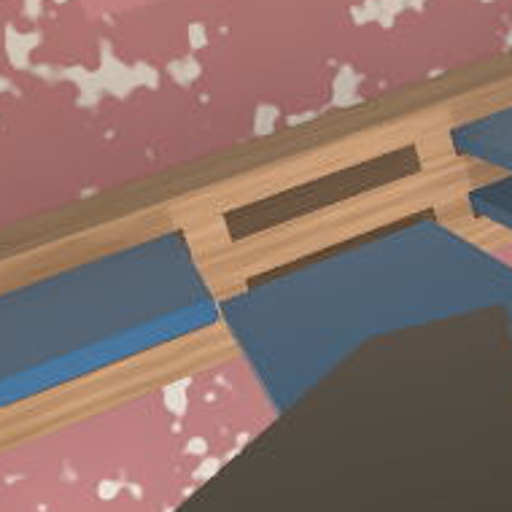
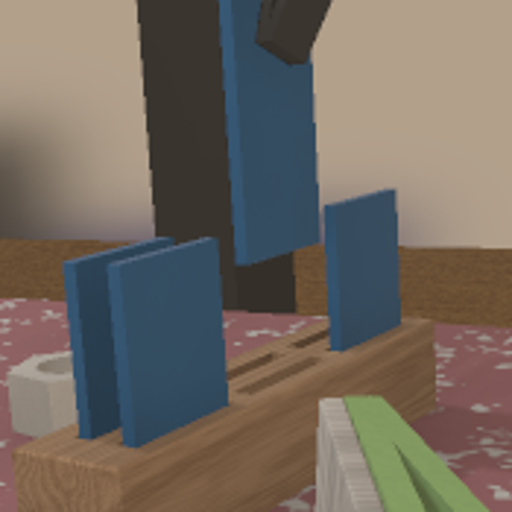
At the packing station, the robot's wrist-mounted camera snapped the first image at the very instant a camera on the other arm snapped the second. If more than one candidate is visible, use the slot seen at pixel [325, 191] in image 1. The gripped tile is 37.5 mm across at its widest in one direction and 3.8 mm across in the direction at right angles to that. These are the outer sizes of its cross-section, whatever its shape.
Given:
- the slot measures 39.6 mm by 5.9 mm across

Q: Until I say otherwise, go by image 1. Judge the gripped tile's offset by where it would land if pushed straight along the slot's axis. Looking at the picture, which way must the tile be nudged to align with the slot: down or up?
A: Up
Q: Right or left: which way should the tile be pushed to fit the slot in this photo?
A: It should be pushed to the right.
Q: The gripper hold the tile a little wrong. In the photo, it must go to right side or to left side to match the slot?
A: Right side
